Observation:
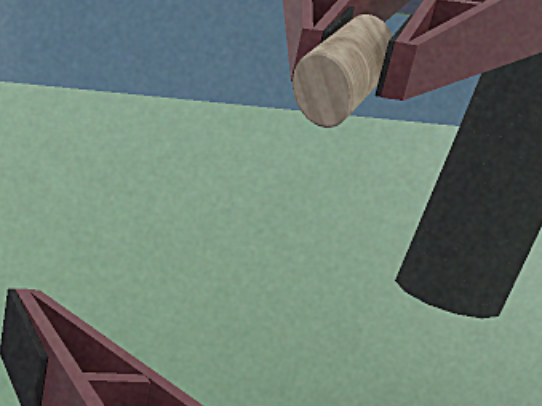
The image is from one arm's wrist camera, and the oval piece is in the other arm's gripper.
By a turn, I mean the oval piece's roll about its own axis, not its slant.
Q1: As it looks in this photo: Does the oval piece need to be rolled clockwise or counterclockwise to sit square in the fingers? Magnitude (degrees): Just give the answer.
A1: clockwise, 27°

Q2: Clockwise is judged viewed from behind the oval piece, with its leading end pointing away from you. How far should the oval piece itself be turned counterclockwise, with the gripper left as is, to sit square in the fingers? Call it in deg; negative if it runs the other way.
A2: 27

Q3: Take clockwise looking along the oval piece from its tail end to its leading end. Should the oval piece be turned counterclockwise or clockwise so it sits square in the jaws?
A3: counterclockwise
